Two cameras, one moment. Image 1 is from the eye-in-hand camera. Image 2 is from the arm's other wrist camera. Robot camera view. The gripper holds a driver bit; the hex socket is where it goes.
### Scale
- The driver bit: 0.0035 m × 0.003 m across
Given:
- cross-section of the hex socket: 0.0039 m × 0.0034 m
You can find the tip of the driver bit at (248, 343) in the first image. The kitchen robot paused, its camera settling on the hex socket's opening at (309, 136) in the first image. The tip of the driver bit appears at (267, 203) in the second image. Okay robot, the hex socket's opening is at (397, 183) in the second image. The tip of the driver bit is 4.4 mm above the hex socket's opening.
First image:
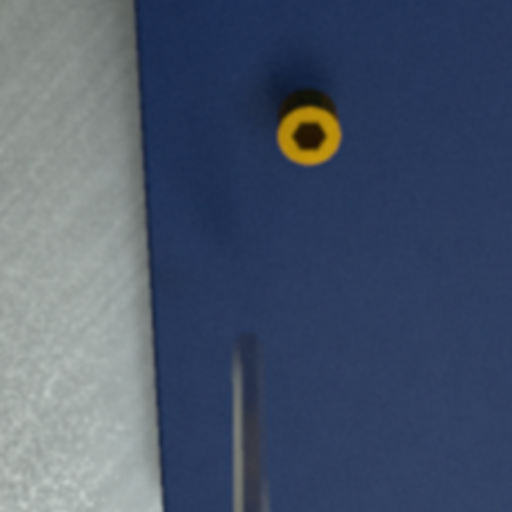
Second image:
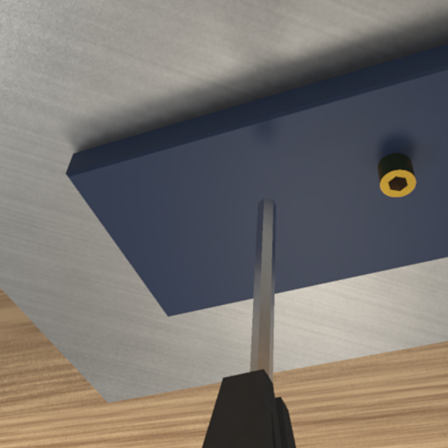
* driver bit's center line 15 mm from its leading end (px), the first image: (250, 425)
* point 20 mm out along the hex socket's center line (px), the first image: (316, 227)
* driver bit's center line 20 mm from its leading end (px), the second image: (264, 287)
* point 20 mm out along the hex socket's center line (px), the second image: (412, 262)
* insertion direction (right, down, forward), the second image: [0.03, -0.68, 0.73]
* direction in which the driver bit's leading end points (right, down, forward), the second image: [0.03, -0.69, 0.72]
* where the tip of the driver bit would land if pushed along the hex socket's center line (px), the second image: (267, 188)
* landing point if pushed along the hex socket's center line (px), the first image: (248, 321)
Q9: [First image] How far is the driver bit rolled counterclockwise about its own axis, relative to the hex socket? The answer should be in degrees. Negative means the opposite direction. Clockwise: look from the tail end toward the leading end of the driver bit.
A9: 0
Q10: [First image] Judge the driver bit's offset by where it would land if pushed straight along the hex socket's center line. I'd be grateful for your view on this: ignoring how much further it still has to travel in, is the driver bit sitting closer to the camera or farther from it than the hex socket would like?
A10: farther
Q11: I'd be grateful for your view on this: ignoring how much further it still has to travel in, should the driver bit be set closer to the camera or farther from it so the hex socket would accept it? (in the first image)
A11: closer
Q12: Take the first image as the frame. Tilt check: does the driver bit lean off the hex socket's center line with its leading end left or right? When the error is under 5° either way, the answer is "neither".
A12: neither
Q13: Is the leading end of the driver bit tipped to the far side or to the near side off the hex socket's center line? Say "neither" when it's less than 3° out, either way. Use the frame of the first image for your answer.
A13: neither
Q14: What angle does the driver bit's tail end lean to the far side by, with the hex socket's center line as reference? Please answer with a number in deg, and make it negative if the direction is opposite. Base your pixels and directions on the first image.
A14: 0
